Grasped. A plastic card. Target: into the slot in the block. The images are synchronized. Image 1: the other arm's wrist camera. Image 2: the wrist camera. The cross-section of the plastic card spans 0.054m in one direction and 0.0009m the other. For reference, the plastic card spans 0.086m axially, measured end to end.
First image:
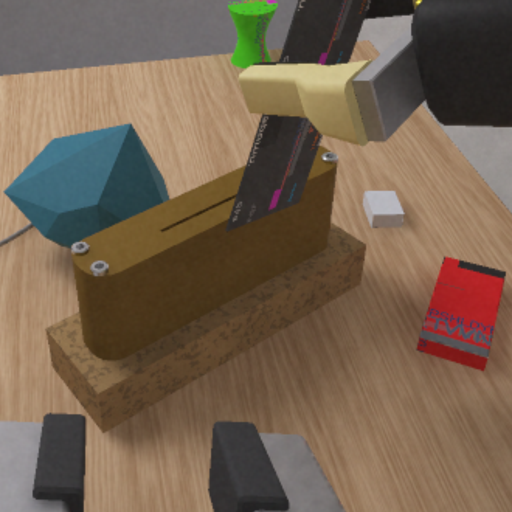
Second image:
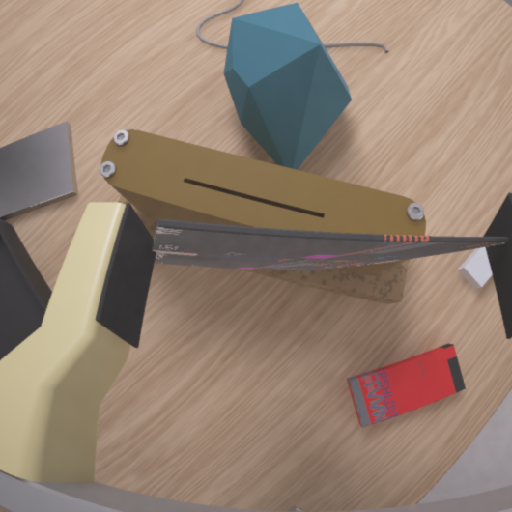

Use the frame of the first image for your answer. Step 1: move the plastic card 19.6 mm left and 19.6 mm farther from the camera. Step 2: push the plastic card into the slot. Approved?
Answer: No. Tilt the plastic card's upper end 15° left and 13° closer to the camera, pivoting on its tip. Twist it 15° clockwise, as seen from its upper end. Then make that move, and guide it straight in.
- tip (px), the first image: (264, 216)
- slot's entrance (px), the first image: (214, 205)
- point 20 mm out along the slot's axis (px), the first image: (214, 166)
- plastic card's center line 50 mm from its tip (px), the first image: (306, 93)
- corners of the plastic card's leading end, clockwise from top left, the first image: (227, 230), (295, 202), (297, 203), (229, 231)
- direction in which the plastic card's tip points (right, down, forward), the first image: [-0.20, 0.89, 0.40]
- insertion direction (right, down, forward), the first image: [0.09, 0.82, 0.57]
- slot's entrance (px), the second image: (252, 197)
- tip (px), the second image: (232, 267)
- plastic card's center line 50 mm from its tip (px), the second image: (284, 257)
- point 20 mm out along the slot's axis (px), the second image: (248, 178)
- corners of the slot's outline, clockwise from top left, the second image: (186, 177), (323, 213), (322, 217), (184, 182)
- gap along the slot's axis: 10.4 mm
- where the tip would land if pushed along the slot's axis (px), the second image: (235, 271)
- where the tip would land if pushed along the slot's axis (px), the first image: (263, 237)
